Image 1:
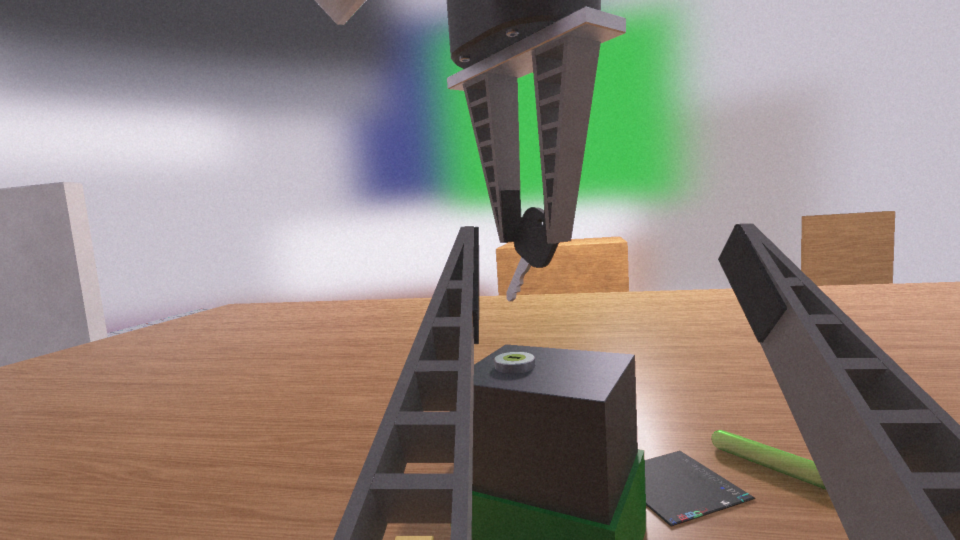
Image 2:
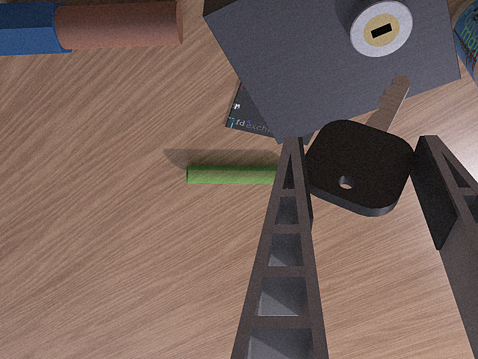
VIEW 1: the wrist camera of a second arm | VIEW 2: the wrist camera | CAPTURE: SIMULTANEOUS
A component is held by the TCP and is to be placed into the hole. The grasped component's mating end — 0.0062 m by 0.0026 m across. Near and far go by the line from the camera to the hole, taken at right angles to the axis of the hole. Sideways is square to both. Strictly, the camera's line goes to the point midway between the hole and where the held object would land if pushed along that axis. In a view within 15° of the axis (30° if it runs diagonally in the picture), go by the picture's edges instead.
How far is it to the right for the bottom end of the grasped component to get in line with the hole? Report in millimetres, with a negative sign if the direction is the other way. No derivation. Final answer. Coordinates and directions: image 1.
0.6
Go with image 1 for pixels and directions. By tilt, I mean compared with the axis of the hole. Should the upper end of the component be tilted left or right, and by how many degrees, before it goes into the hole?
Left, 23.5 degrees
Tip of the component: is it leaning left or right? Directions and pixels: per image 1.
Left.
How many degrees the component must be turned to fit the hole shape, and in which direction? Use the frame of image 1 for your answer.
25.8° counterclockwise
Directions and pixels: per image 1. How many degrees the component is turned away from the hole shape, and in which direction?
25.8° clockwise
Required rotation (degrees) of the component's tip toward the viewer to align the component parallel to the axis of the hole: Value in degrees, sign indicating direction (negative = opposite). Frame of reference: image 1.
19.7
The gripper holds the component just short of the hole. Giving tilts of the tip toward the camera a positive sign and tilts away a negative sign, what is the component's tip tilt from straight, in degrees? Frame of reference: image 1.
-19.7°
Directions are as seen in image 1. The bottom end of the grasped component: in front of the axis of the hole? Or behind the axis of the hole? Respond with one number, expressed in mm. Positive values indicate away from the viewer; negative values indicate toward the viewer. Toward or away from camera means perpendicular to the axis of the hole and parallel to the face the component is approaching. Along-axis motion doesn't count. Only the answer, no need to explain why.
-1.3
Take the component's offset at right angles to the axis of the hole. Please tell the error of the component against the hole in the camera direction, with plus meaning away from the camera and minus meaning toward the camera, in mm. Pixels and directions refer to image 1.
-1.3 mm
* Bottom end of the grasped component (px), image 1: [509, 300]
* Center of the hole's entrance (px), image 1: [514, 357]
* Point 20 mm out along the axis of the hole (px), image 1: [512, 320]
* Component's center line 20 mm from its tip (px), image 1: [523, 267]
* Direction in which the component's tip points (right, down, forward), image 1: [-0.32, 0.84, 0.43]
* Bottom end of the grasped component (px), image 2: [402, 78]
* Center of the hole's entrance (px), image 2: [381, 30]
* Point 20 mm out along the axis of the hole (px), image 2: [394, 62]
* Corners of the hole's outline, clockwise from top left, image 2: [370, 30], [390, 22], [392, 30], [372, 38]
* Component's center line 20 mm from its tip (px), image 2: [379, 122]
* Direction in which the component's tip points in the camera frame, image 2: [0.49, -0.71, 0.51]
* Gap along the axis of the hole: 30.6 mm
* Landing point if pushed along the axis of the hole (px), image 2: [380, 27]
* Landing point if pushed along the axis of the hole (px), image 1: [513, 358]
